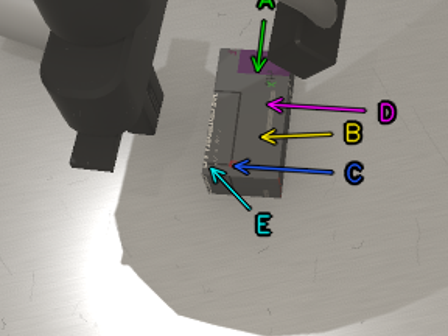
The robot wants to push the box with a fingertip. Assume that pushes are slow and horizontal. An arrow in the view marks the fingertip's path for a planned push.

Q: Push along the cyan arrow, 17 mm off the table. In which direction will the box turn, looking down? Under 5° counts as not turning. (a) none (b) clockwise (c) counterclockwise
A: b
